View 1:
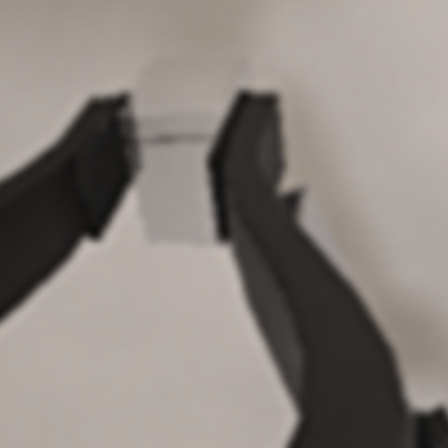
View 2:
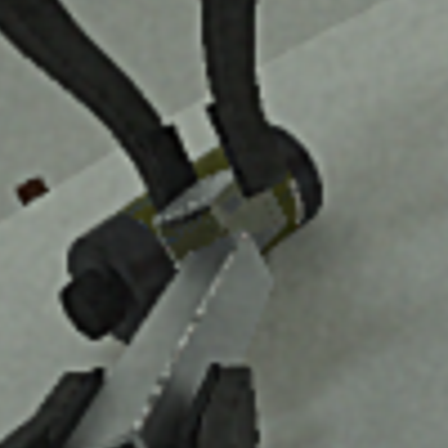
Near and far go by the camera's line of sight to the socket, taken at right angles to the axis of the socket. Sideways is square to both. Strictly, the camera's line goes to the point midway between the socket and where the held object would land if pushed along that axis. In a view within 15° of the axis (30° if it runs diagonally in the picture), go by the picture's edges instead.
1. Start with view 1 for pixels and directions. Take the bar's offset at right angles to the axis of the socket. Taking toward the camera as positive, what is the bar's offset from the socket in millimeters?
-4 mm

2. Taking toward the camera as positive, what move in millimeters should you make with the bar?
4 mm

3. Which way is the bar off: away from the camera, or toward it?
away

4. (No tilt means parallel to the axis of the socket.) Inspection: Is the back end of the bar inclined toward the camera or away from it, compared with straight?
The back end is inclined 6° toward the camera.

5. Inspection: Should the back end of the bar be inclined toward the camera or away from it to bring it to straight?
The back end should be inclined 6° away from the camera.

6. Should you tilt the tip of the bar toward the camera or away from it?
toward

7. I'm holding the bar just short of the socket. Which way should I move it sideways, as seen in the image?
Left.

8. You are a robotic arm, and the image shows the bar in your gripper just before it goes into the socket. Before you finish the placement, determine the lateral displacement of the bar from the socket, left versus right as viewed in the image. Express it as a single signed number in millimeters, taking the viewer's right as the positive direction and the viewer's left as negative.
+11 mm

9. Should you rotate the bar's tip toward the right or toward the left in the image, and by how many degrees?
Toward the right, 15°
